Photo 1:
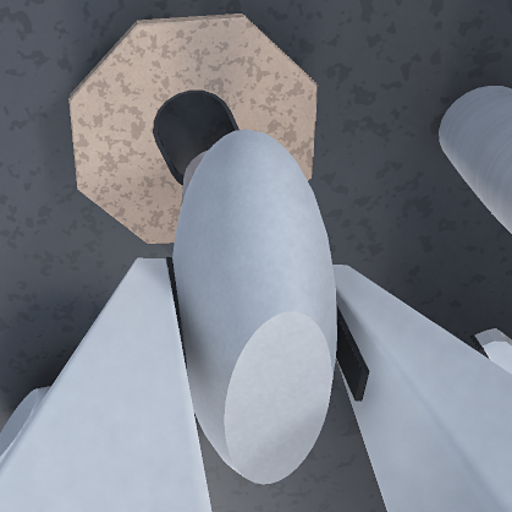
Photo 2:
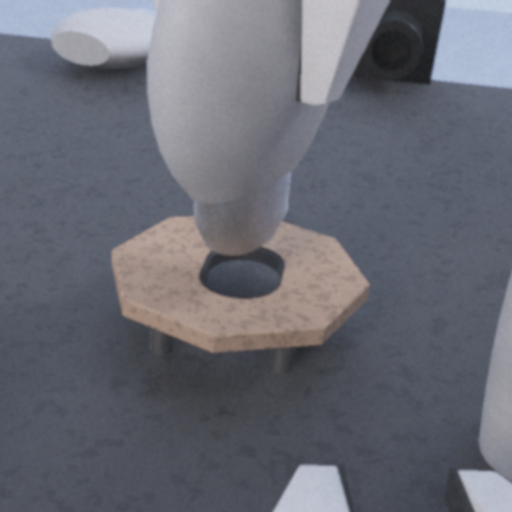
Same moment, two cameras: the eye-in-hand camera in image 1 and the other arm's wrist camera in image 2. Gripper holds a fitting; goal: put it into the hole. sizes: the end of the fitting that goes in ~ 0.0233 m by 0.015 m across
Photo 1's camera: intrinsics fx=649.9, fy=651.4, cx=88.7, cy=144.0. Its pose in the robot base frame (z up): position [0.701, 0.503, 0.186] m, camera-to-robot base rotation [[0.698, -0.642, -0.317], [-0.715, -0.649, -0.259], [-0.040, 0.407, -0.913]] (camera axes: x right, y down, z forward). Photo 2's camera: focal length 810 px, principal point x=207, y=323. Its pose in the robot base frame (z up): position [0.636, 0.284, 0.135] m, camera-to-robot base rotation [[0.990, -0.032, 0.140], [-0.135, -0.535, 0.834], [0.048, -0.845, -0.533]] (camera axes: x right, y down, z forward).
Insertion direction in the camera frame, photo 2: [-0.05, 0.84, 0.53]
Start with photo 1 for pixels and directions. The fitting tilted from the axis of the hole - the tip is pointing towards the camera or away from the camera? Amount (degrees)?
0°
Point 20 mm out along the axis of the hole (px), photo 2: x=249, y=188
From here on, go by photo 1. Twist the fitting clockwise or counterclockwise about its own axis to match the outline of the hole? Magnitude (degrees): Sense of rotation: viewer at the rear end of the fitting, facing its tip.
28° counterclockwise
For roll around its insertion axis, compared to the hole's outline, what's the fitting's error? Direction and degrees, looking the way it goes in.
Clockwise 28°
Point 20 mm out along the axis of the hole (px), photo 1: x=211, y=182
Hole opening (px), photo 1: x=200, y=142
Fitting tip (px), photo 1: x=213, y=184
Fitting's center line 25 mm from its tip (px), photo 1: x=231, y=246
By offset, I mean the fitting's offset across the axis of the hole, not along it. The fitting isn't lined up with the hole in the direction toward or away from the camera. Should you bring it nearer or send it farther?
Nearer
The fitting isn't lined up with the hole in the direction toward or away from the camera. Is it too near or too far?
Too far
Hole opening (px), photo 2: x=242, y=269
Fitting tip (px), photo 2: x=239, y=238
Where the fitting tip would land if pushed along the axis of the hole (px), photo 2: x=236, y=280
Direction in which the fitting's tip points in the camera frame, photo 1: [0.04, -0.41, 0.91]
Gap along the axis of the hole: 11 mm
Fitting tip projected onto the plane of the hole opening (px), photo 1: x=207, y=163
